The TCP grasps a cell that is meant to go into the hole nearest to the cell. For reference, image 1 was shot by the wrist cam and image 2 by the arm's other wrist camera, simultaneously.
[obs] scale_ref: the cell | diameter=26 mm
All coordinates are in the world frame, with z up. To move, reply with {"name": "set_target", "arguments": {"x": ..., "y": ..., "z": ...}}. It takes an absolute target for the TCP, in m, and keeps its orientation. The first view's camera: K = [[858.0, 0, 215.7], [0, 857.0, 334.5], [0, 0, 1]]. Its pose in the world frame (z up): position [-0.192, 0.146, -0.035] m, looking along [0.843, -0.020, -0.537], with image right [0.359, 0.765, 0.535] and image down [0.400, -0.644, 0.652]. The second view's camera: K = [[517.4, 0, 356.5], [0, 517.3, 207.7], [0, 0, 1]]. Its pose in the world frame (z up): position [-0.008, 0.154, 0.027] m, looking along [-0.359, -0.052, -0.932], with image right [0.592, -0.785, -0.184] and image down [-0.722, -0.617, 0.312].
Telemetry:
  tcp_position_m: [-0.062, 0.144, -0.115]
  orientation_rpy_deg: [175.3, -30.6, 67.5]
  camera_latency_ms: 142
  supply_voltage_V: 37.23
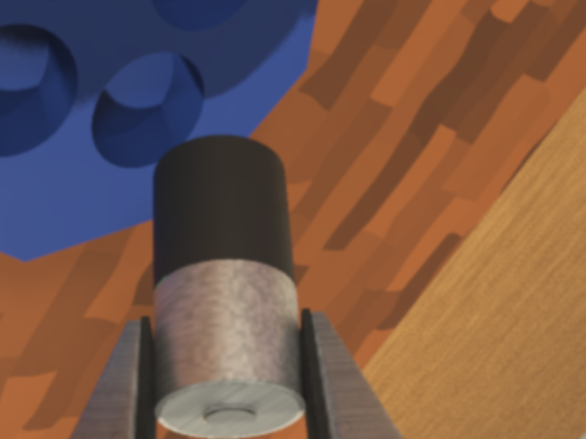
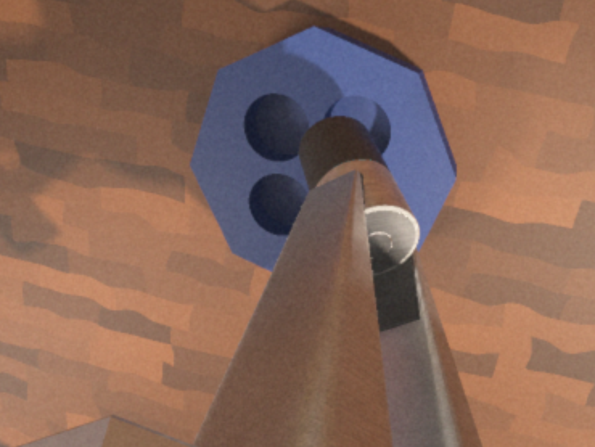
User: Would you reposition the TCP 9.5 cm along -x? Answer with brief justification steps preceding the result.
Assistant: Now at [-0.062, 0.144, -0.115]
Move by [-0.095, 0.000, 0.000]
x: -0.062 - 0.095 = -0.157
y: 0.144 + 0.000 = 0.144
z: -0.115 + 0.000 = -0.115
=> {"name": "set_target", "arguments": {"x": -0.157, "y": 0.144, "z": -0.115}}
